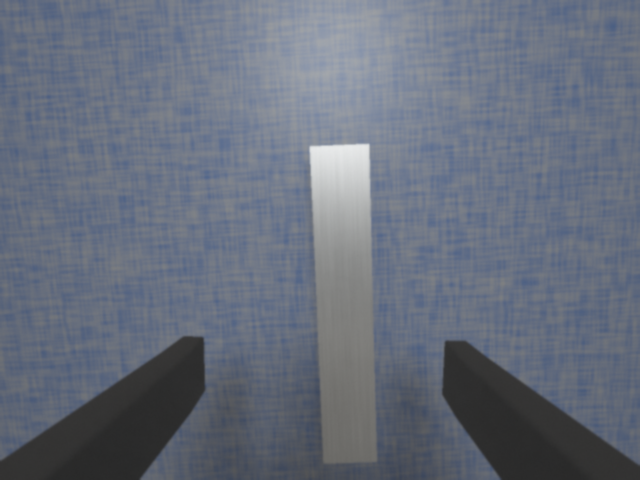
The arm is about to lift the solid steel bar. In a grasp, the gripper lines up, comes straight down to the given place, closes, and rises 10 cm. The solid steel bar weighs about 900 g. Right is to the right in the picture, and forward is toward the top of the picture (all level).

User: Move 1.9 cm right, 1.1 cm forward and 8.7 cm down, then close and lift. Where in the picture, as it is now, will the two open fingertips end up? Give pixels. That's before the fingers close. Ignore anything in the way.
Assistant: (280, 285) and (432, 287)

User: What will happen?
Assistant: It's held firmly, and lifts cleanly.

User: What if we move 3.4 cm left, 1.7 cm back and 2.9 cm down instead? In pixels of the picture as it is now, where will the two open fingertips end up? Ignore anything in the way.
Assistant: (152, 371) and (348, 374)

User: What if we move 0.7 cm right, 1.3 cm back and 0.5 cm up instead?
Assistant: (220, 403) and (464, 407)

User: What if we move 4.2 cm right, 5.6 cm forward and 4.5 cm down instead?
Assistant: (317, 213) and (507, 215)

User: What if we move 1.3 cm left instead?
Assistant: (171, 364) and (409, 368)

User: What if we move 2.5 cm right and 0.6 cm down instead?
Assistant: (272, 358) and (502, 362)

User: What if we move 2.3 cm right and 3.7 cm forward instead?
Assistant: (263, 269) and (510, 272)

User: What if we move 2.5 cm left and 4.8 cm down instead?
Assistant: (185, 323) and (364, 326)
